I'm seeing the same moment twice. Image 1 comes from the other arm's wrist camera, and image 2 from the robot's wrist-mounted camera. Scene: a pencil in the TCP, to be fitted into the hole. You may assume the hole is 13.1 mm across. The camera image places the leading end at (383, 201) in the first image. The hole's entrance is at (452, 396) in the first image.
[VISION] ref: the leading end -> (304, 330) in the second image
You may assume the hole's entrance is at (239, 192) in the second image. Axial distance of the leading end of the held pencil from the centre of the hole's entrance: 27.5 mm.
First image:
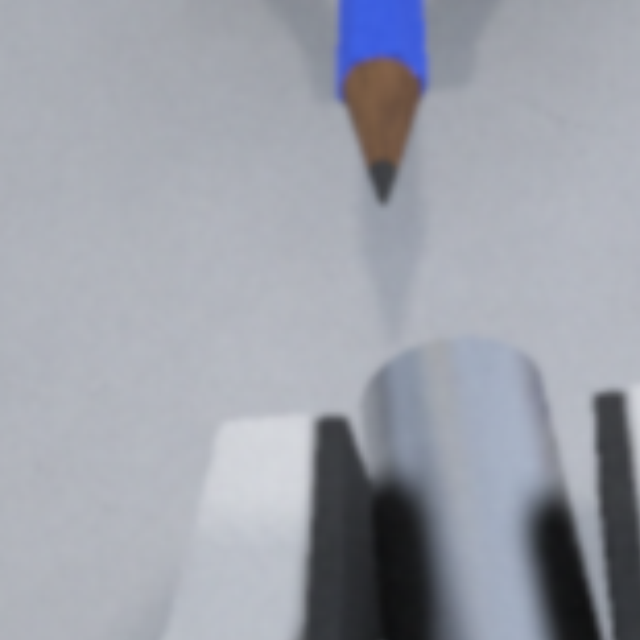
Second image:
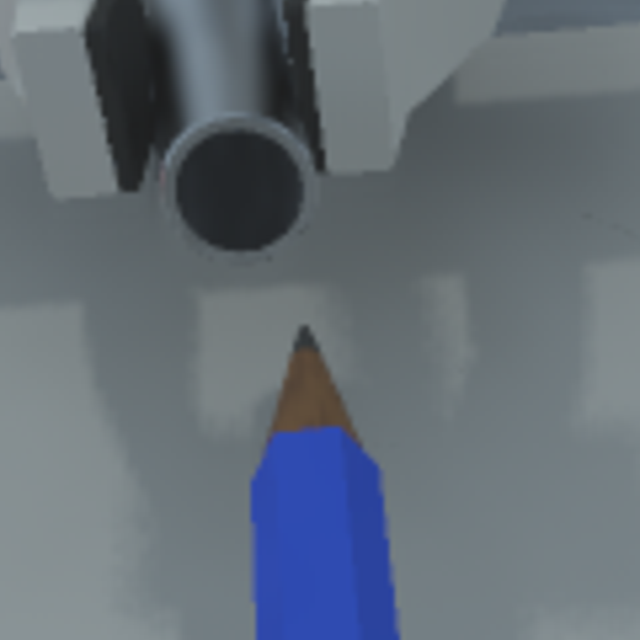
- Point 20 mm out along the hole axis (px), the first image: (427, 243)
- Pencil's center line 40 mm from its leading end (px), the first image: (380, 6)
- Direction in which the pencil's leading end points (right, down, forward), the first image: [0.12, 0.69, -0.72]
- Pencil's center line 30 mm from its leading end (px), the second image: (321, 553)
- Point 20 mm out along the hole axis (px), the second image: (256, 293)
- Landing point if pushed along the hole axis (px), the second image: (275, 187)
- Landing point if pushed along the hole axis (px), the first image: (410, 404)

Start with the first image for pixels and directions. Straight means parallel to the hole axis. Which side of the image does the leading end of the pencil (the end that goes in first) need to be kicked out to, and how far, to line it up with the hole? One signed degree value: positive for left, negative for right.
-4°

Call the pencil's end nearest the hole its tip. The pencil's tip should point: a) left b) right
b

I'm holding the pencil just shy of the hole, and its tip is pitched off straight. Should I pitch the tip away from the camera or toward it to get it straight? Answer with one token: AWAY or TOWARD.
AWAY

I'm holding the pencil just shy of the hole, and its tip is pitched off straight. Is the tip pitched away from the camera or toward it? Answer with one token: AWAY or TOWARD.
TOWARD

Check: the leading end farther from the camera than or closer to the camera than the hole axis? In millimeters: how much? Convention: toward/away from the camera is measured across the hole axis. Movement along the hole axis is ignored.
Farther, 0.2 mm
